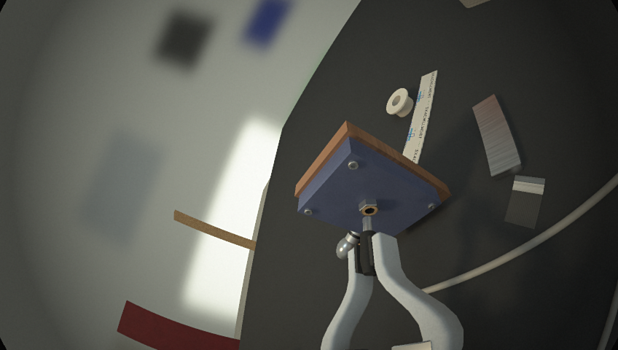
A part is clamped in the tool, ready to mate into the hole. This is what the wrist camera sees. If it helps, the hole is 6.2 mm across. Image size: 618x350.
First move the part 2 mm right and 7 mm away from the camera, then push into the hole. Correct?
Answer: Not yet. Tilt the part's back end 3° right, pivoting on its tip. Then make that move, and guide it straight in.
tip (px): [367, 217]
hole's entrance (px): [369, 210]
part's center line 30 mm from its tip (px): [369, 267]
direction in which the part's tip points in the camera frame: [0.12, -0.69, 0.72]
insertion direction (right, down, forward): [0.06, -0.70, 0.71]
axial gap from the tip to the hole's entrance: 9 mm
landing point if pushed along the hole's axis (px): [365, 204]
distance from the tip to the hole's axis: 7 mm
